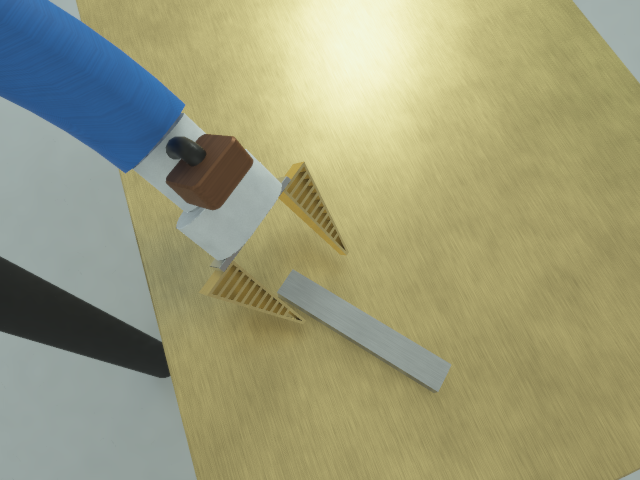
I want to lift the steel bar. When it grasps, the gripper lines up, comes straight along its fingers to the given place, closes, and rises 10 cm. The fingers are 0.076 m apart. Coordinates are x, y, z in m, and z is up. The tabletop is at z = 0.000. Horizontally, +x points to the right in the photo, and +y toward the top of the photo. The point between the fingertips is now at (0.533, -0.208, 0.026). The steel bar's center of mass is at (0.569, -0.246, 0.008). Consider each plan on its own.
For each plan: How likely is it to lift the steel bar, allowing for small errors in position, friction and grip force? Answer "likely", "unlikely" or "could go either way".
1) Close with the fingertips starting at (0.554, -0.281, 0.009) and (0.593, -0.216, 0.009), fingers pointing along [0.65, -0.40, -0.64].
likely
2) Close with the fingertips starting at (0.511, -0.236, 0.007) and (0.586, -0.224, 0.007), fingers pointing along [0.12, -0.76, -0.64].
unlikely
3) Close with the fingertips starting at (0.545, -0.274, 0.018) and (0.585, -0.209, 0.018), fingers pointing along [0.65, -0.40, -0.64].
likely
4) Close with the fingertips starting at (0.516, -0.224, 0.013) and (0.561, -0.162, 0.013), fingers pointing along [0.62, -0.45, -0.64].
unlikely
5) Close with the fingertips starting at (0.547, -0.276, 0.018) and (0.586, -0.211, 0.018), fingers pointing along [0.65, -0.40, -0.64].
could go either way
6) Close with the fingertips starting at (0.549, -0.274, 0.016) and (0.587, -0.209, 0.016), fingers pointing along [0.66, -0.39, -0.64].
likely
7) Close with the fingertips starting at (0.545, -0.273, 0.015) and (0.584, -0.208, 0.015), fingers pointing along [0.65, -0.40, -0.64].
likely
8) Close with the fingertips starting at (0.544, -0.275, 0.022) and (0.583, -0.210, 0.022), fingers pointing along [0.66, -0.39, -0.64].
unlikely
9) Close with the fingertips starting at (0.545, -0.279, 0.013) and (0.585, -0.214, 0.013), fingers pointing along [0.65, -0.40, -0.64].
likely
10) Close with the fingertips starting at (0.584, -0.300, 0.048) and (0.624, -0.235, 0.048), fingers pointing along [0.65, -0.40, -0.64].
unlikely
